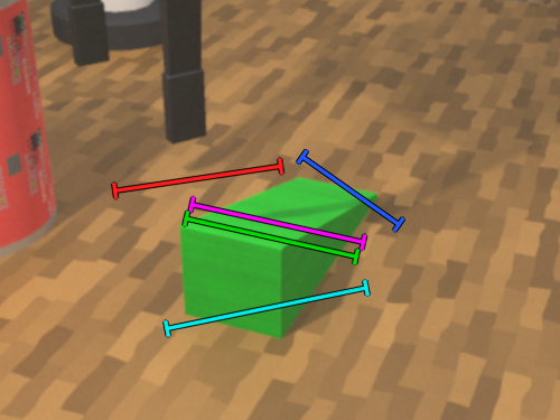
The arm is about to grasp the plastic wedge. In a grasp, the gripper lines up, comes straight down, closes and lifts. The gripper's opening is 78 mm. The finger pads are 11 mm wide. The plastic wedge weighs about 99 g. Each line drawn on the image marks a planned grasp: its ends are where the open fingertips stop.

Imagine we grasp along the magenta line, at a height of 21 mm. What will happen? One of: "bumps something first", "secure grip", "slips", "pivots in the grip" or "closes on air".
secure grip
